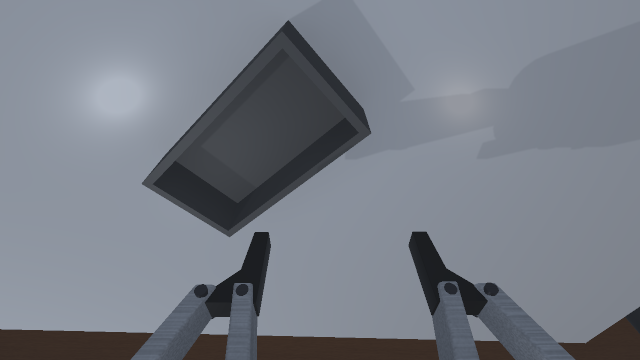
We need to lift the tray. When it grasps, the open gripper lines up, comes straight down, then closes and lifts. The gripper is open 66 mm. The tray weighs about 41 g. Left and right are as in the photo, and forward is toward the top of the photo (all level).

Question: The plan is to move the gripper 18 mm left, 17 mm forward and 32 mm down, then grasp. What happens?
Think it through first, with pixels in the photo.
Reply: Open fingertips: (241, 171) and (367, 170)
Their height above the table: 19 mm
Way in: clear.
The fingers overlap it by 8 mm from their tips.
Width at the pads: 16 mm
Once gripped, the pads press on it head-on.
Weight: about 41 g
Center of mass: (255, 142), 28 mm horizontally from the middle of where it's gripped
The pads can hold that.
Answer: It's held firmly, and lifts cleanly.

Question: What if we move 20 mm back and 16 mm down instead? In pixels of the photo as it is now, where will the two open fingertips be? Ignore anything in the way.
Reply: (277, 240) and (395, 240)

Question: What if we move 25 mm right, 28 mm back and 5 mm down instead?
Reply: (322, 265) and (442, 264)

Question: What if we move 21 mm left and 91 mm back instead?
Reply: (253, 330) and (351, 329)

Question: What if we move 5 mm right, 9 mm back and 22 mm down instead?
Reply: (286, 219) and (405, 219)

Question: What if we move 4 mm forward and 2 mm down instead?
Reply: (269, 230) and (410, 230)

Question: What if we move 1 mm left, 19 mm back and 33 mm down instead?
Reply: (278, 217) and (387, 216)

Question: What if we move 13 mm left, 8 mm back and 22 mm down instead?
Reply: (253, 217) and (373, 217)
